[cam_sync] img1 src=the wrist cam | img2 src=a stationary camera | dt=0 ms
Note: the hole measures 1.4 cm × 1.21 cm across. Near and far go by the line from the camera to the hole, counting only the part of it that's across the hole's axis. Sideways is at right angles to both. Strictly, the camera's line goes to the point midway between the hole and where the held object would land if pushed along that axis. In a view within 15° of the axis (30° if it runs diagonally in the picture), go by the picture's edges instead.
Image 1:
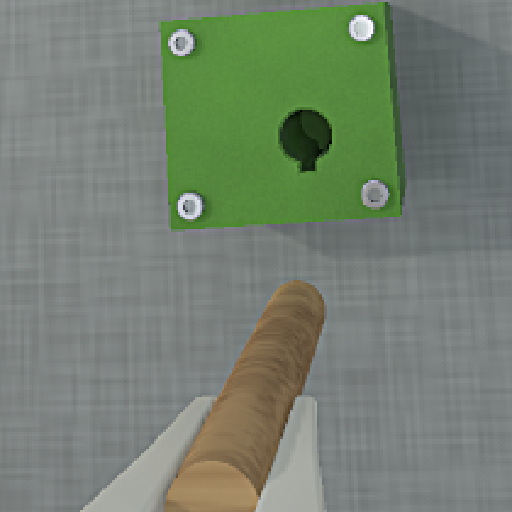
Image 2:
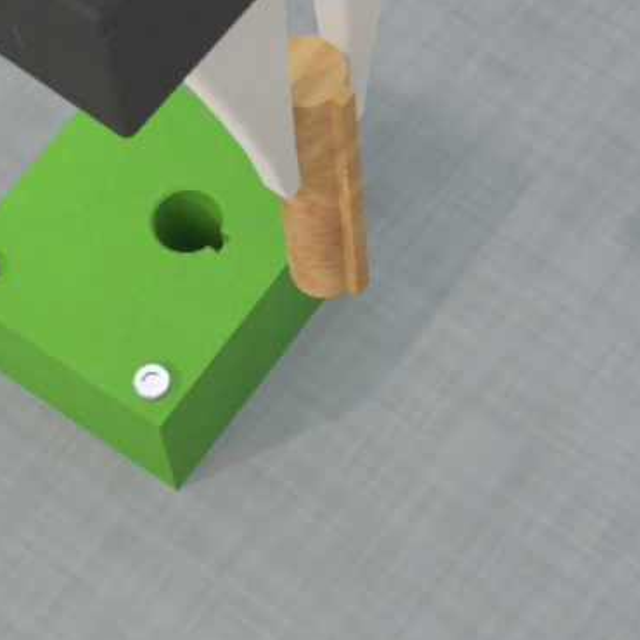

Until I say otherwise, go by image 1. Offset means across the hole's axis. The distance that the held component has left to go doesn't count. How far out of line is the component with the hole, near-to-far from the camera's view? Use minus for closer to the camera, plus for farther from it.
+25.1 mm
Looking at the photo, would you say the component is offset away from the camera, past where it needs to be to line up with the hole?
Yes
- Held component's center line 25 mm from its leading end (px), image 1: [272, 369]
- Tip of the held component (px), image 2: [325, 265]
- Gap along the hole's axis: 0.0197 m
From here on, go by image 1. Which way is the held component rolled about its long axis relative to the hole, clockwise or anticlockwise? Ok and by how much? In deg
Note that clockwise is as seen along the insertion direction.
2 deg clockwise
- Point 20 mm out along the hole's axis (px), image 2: [175, 166]
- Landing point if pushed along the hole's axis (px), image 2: [331, 315]
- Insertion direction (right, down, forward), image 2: [0.03, 0.48, 0.88]
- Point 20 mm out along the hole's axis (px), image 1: [289, 153]
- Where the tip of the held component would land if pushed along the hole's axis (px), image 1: [312, 276]
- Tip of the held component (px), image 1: [297, 311]
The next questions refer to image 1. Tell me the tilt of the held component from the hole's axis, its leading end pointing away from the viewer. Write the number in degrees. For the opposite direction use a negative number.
+1
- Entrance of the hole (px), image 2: [187, 219]
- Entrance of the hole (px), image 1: [305, 136]
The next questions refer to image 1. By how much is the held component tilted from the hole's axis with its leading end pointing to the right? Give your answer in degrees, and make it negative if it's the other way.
0
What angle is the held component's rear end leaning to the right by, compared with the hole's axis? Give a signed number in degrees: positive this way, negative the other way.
0
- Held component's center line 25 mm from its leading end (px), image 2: [317, 192]
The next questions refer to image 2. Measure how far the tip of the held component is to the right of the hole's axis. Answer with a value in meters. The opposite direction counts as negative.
+0.0214
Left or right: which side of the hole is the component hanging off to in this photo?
right
